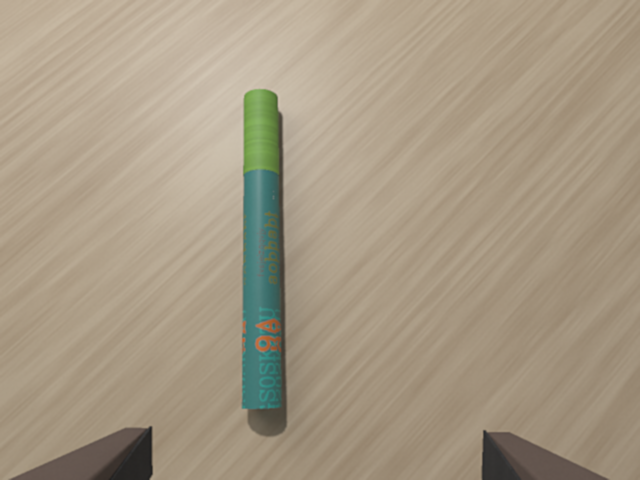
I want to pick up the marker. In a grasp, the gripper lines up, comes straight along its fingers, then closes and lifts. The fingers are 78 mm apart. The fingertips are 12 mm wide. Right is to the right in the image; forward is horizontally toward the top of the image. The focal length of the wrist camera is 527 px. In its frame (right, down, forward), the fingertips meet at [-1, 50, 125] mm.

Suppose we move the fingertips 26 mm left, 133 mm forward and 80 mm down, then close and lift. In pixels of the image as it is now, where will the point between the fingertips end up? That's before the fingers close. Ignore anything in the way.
[260, 116]

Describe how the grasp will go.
It slips out of the fingers as they lift.
